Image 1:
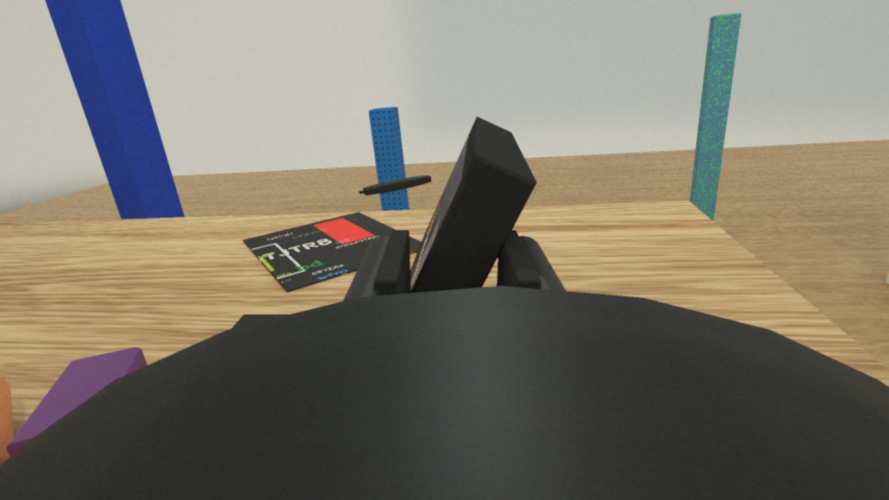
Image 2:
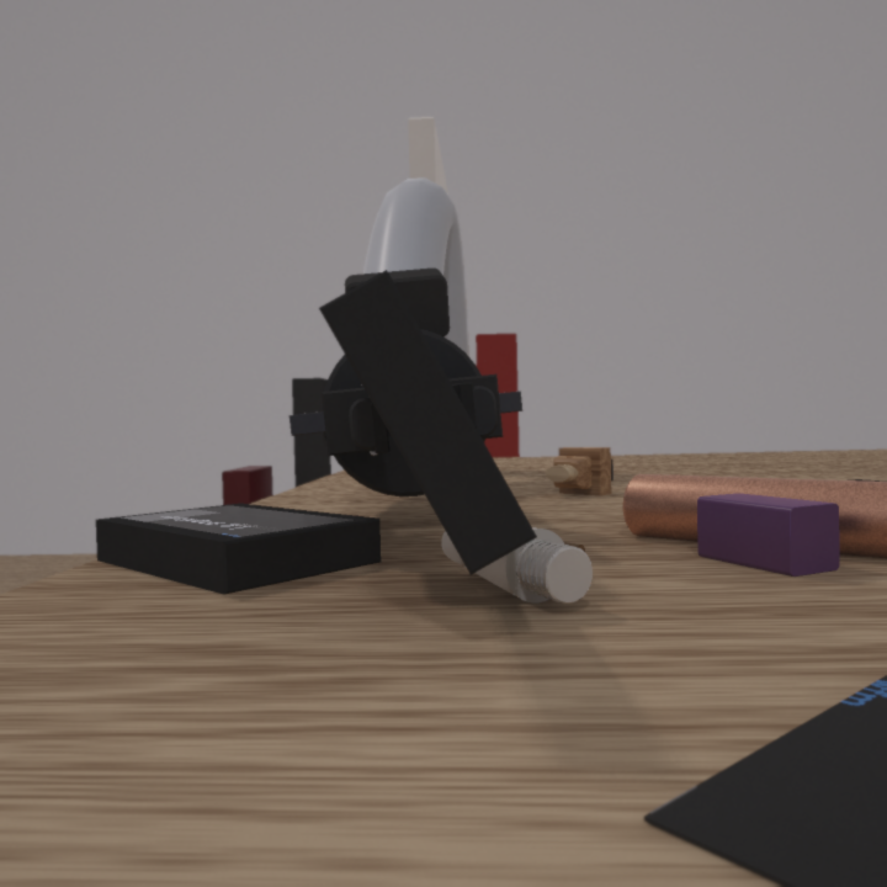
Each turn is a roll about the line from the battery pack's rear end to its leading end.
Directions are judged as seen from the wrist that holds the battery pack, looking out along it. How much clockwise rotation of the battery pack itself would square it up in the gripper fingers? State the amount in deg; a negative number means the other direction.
-23.4
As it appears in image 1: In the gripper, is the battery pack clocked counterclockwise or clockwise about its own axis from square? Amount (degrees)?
Clockwise, 23.4 degrees
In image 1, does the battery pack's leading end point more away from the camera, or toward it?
Away
